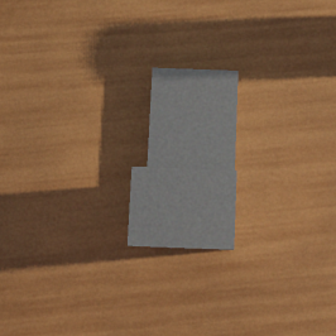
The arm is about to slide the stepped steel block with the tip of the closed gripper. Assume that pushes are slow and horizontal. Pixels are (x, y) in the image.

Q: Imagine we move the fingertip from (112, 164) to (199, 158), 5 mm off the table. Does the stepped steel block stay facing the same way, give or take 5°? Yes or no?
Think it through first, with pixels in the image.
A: In the image, it goes mostly right.
The center of mass is at (188, 190). Projected to the push's height, it's at (190, 194).
The push's line passes above the center of mass.
Pushing right, above the center of mass, turns it clockwise.
Answer: No
